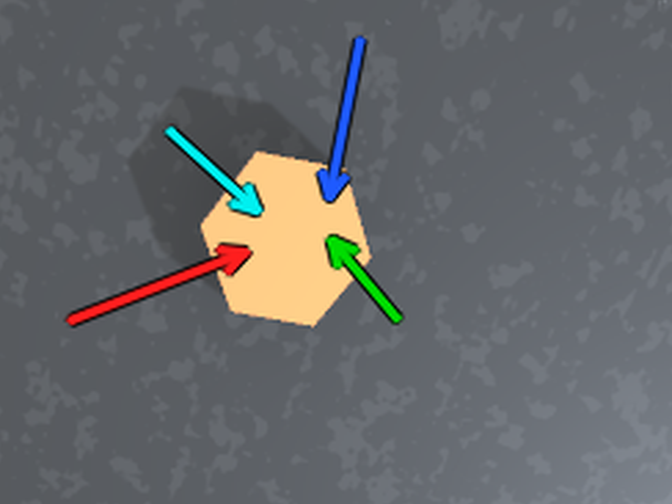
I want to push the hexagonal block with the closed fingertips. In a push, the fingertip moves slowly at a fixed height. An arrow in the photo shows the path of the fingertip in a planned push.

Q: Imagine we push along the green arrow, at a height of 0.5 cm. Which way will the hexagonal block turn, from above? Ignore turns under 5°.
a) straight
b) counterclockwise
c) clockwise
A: b
